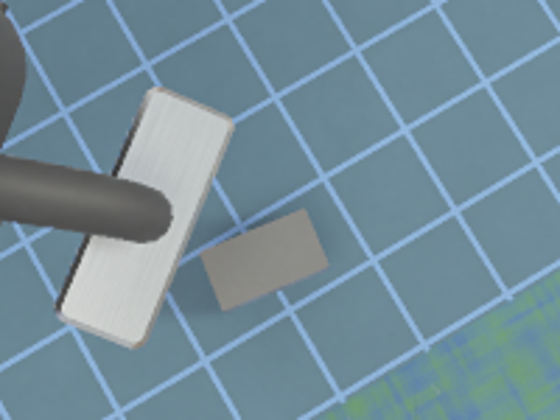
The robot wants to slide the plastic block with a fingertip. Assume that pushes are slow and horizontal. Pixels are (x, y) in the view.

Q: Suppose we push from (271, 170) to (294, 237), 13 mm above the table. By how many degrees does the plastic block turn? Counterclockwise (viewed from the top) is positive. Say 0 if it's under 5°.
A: -33
